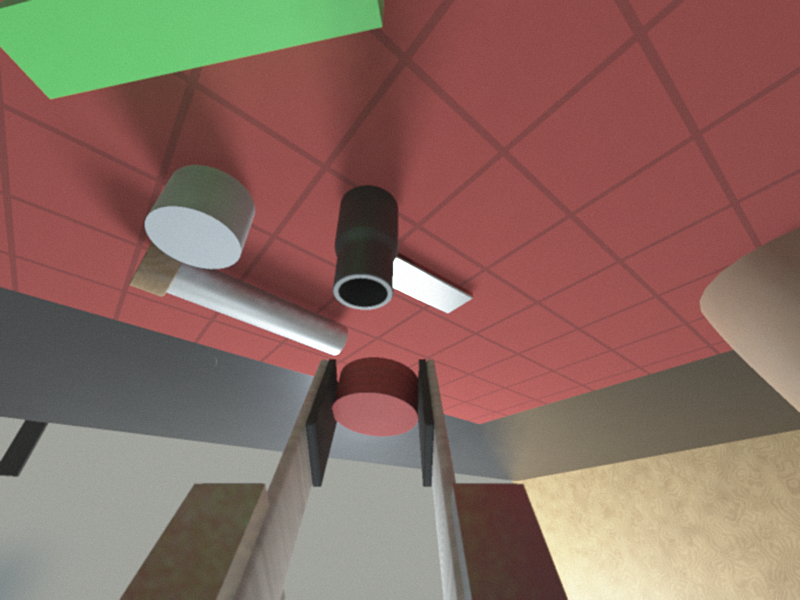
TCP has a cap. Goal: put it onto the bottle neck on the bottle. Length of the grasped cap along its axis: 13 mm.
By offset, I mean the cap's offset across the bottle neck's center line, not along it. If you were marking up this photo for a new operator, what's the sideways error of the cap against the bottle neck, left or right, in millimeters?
Right, 7.3 mm
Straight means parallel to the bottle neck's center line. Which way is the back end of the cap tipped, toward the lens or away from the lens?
Toward the lens
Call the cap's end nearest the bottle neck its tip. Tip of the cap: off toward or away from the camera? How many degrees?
Away, 11°
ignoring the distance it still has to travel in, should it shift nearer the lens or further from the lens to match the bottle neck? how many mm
nearer the lens, 13.4 mm
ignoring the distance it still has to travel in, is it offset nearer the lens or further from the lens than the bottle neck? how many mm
further from the lens, 13.4 mm
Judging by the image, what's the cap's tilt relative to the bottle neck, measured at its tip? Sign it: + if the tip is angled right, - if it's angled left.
5°
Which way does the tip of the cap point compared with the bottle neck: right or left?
Right
